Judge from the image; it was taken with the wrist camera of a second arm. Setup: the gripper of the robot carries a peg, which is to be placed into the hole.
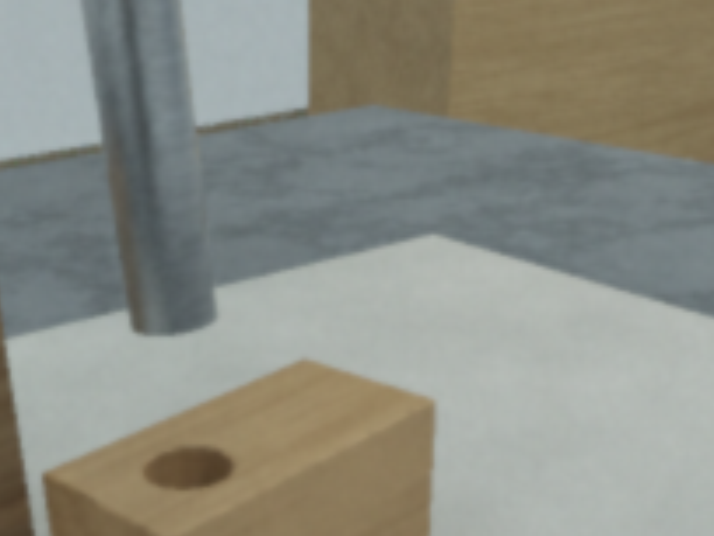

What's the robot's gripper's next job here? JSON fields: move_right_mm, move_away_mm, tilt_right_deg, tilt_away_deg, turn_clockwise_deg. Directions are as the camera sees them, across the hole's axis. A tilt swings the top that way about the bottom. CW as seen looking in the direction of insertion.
{"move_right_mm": 0.5, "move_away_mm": -0.1, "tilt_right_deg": 3, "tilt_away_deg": -2, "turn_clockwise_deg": 0}
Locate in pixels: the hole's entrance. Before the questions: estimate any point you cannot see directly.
(188, 466)
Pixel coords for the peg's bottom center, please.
(174, 321)
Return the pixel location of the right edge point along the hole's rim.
(233, 463)
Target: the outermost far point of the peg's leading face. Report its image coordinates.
(173, 308)
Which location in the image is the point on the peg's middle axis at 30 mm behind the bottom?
(143, 91)
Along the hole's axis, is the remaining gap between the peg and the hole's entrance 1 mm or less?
no
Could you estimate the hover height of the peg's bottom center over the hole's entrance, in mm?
22.4 mm
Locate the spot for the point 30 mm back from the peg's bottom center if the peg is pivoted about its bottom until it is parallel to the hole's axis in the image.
(157, 90)
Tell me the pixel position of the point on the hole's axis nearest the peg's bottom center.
(177, 321)
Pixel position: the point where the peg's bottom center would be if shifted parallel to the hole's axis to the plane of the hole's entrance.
(184, 466)
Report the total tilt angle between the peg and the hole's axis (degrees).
4 deg
